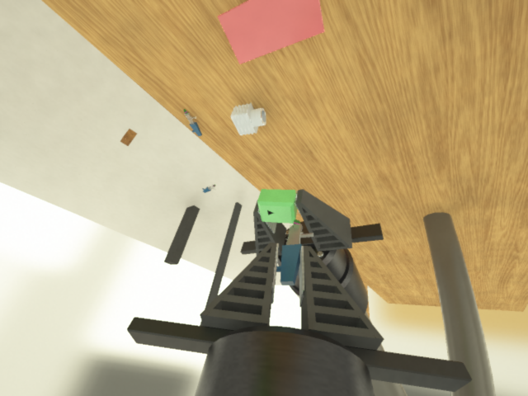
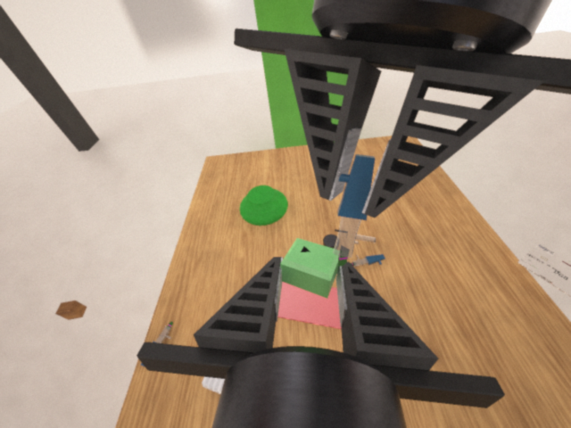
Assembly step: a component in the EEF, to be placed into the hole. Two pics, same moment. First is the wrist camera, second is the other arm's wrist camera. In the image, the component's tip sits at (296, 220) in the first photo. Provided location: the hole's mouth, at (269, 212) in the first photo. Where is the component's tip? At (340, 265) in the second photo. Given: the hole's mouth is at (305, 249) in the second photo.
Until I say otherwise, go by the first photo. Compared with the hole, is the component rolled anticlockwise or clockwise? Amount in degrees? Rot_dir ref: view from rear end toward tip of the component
Hard to tell from this view: somewhere between 15° clockwise and 19° anticlockwise. A closer look or another angle would help.
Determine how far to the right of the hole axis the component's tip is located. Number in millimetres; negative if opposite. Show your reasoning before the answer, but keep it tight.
Tip at (296, 220), hole at (269, 212)
Gap along the axis ≈ 1.8 mm
Pushed straight in, it lands at (297, 218)
Its miss has a component of 27.9 px to the right
Scale that way ≈ 1.34 px/mm
Offset = 27.9 / 1.34 = 20.8 mm
Answer: +20.8
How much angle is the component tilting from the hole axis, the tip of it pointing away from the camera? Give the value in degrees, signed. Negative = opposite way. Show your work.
If it were straight, the component would be seen about 50° from end-on
It's seen about 39° from end-on
Its rear end leans 50 - 39 = 11° nearer to the camera, so its tip points further from the camera
Answer: +11
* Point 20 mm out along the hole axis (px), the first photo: (264, 233)
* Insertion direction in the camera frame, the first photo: [0.21, -0.68, 0.70]
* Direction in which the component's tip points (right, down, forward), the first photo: [0.22, -0.55, 0.81]
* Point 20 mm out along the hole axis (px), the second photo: (306, 220)
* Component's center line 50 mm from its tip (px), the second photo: (362, 166)
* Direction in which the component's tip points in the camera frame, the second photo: [-0.08, 0.89, 0.44]
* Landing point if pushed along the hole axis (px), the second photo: (339, 267)
